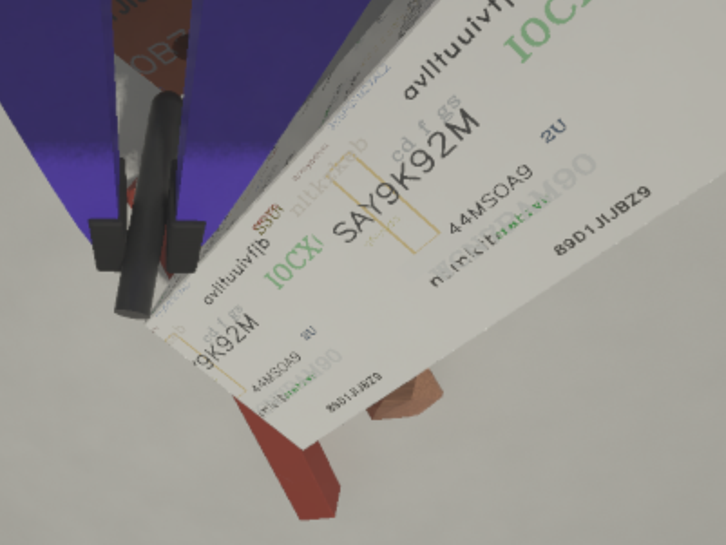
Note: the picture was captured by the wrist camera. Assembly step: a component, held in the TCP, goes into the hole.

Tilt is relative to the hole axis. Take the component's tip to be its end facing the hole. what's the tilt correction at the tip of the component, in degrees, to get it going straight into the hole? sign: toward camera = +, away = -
-6°
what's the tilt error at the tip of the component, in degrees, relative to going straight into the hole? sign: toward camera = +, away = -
+6°
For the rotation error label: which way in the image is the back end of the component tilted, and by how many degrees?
Left, 9°
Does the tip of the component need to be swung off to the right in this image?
No.
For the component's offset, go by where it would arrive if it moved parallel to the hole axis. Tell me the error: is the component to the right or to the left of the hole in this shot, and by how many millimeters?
To the left, 4.1 millimeters
